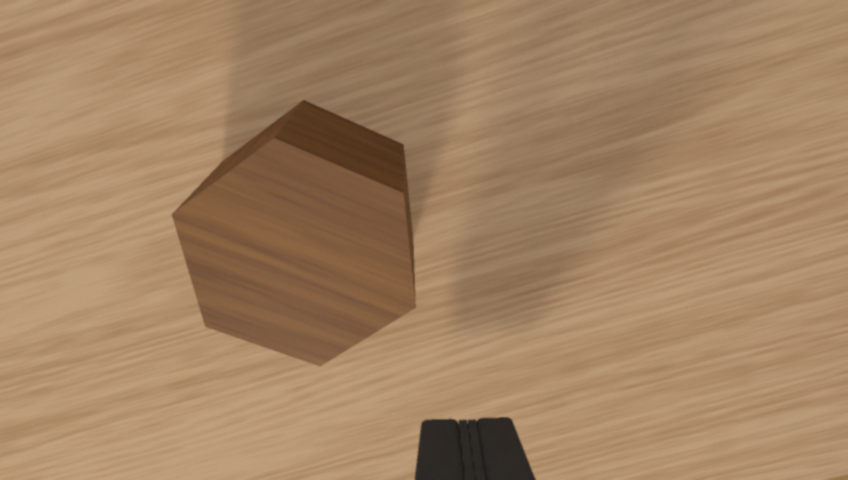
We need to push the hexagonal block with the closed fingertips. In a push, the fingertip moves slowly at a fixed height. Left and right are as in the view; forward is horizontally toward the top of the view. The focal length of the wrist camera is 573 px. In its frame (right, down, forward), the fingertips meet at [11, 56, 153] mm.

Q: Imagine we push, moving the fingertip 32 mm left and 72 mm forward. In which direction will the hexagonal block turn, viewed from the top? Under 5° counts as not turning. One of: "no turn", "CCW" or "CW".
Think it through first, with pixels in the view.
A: The push goes from [466, 449] to [328, 198].
In the view, it goes mostly up.
The center of mass is at [311, 228]. Projected to the push's height, it's at [305, 246].
The push's line passes right of the center of mass.
Pushing up, right of the center of mass, turns it counterclockwise.
Answer: CCW

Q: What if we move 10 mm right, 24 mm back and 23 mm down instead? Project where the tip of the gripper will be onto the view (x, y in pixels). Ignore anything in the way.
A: [487, 452]
